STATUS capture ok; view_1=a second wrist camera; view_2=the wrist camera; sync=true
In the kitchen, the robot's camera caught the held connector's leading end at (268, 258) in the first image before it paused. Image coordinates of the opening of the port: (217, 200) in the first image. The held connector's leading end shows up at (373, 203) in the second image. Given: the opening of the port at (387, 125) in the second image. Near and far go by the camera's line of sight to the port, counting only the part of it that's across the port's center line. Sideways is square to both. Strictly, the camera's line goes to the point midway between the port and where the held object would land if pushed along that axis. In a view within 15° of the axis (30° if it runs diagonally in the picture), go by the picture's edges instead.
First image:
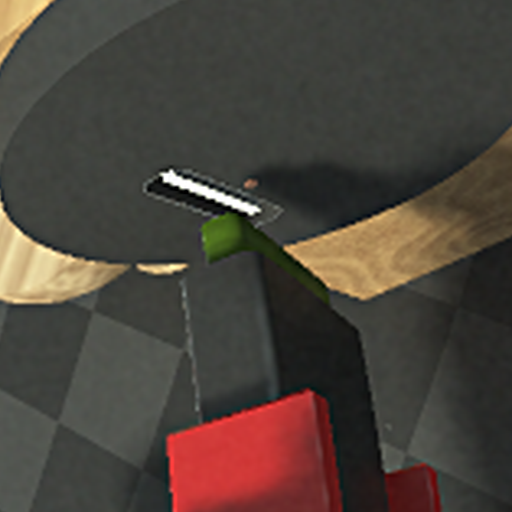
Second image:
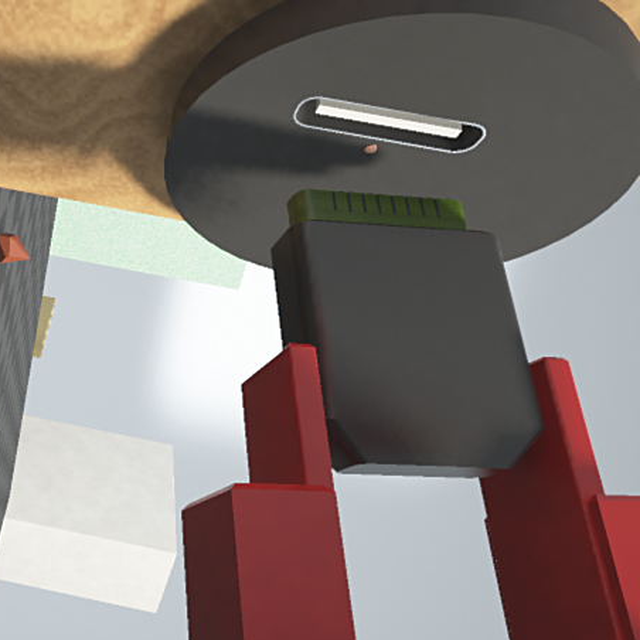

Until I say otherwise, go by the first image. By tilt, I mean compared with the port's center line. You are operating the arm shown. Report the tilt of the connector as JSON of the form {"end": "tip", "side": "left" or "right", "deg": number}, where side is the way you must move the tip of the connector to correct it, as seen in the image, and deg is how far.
{"end": "tip", "side": "left", "deg": 5.1}
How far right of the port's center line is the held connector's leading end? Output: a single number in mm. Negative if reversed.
4.8
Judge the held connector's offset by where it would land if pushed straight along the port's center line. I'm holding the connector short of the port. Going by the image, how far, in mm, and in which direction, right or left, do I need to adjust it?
4.8 mm, left
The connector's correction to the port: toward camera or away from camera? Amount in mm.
Away from camera, 3.2 mm.
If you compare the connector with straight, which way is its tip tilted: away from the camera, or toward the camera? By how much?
Away from the camera, 9.4 degrees
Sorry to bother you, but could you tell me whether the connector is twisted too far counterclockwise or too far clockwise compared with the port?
Clockwise
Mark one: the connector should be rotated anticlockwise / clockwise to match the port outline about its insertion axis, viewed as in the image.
anticlockwise
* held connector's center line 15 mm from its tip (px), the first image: (285, 354)
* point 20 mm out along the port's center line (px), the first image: (252, 323)
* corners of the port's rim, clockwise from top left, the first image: (137, 188), (175, 166), (285, 211), (251, 228)
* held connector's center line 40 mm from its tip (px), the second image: (414, 429)
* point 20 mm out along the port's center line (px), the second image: (384, 224)
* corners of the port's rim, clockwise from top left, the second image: (305, 95), (491, 128), (466, 153), (290, 122)
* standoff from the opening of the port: 12.2 mm
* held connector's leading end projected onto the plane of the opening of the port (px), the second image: (375, 146)
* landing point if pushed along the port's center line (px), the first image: (245, 183)
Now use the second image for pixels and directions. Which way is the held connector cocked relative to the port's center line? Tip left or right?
left
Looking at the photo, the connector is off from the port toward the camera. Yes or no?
No
